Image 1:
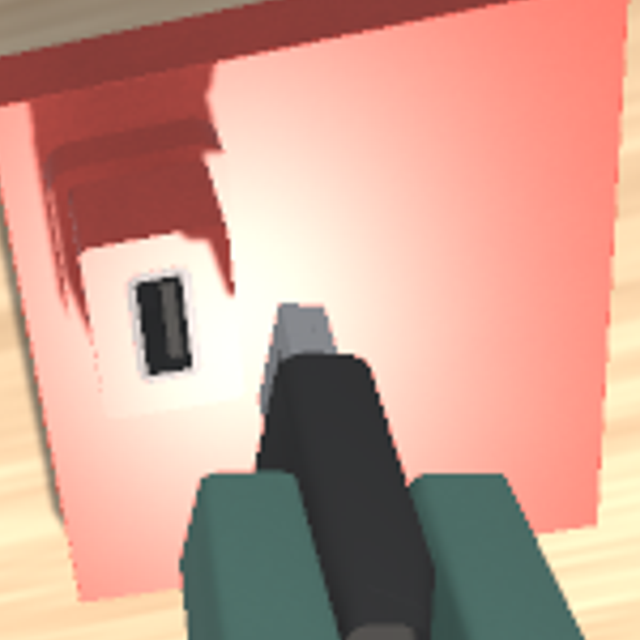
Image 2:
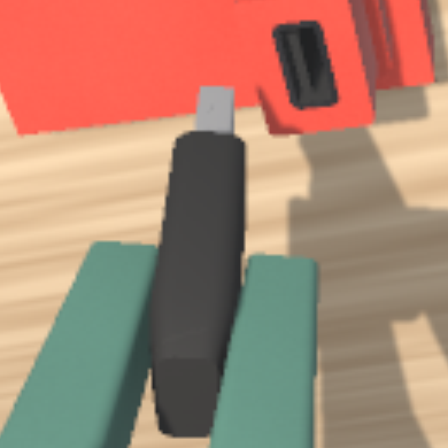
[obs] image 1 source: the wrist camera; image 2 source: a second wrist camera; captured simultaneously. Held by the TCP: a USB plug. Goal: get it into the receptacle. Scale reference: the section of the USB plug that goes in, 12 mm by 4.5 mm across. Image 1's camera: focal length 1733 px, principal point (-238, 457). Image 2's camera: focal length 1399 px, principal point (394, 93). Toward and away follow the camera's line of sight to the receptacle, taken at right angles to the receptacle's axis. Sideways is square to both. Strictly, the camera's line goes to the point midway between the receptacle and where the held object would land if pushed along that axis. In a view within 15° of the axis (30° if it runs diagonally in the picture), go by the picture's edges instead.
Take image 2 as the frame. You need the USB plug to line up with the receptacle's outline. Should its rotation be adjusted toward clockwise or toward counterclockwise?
It should be adjusted toward counterclockwise.
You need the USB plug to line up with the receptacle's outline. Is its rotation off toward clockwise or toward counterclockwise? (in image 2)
It's off toward clockwise.
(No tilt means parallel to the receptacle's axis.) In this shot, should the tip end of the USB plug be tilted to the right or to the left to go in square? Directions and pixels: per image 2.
It should be tilted to the right.
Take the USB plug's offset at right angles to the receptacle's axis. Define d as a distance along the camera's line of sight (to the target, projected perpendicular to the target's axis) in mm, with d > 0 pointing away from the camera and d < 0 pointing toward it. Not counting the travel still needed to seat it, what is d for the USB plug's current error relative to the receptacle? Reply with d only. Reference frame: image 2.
4
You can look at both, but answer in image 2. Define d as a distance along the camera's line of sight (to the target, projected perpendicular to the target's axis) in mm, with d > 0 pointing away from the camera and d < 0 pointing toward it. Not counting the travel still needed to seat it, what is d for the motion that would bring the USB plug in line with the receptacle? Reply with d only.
-4
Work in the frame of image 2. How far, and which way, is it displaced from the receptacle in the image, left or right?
10 mm left
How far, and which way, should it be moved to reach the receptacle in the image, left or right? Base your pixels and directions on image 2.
10 mm right
